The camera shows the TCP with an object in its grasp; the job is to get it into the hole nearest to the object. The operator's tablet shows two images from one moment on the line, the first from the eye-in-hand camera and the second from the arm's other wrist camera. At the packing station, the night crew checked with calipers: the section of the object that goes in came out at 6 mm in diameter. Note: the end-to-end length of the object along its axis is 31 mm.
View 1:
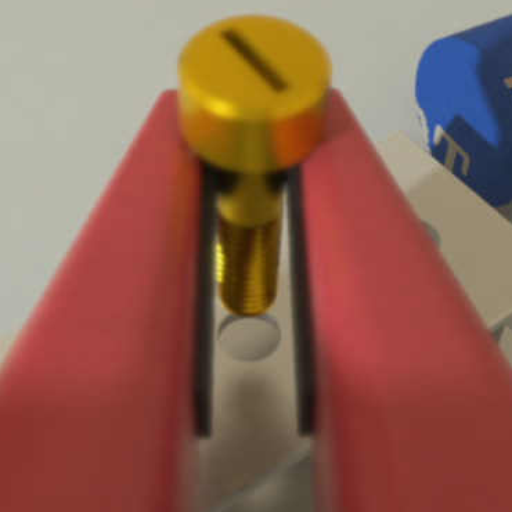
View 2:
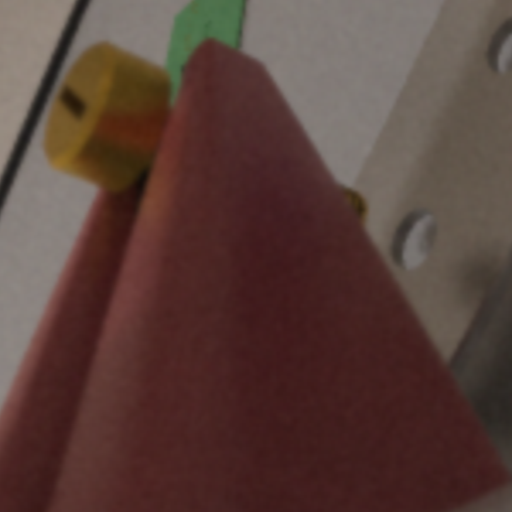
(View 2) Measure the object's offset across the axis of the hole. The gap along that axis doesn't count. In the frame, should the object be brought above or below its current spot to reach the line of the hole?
Above
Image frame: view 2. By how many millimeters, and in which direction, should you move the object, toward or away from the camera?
1.1 mm away from the camera
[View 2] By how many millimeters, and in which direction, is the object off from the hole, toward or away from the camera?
1.1 mm toward the camera
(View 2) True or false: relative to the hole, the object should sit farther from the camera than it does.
True
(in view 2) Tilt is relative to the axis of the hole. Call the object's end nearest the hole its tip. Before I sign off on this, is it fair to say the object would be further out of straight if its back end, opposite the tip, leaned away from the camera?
No
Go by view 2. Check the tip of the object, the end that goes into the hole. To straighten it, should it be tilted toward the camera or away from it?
Toward the camera
